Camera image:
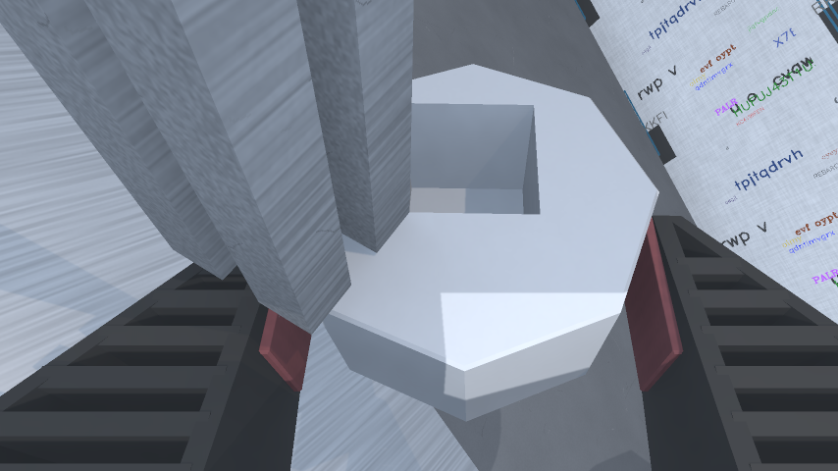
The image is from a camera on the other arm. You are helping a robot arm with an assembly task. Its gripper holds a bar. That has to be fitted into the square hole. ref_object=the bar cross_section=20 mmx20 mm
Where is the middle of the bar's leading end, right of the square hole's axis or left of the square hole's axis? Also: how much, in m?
0.0235 m left
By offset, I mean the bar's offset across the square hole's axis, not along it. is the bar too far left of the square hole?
yes
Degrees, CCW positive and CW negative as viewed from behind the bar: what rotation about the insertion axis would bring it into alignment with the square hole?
28°
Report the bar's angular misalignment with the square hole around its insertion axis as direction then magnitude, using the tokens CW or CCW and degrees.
CW 28
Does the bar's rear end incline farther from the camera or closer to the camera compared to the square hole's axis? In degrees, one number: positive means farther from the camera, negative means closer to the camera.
-3
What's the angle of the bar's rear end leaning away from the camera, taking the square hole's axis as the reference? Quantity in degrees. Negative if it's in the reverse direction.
-3
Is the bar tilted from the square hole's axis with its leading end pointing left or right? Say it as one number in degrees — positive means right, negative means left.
-6
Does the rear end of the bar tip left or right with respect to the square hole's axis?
right
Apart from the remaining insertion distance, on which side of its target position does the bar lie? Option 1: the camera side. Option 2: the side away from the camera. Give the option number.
1
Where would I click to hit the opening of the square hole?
(464, 154)
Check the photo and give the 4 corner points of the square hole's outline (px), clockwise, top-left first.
(398, 103), (533, 104), (540, 214), (384, 211)
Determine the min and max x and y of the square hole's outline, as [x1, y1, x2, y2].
[384, 103, 540, 214]
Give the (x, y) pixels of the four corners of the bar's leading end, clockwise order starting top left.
(172, 249), (285, 143), (409, 212), (311, 334)
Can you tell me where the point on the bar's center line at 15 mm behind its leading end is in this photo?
(270, 147)
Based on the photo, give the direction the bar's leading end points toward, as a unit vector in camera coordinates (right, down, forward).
[-0.11, 0.48, 0.87]
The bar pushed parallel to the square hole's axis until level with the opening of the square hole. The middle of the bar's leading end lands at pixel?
(301, 238)
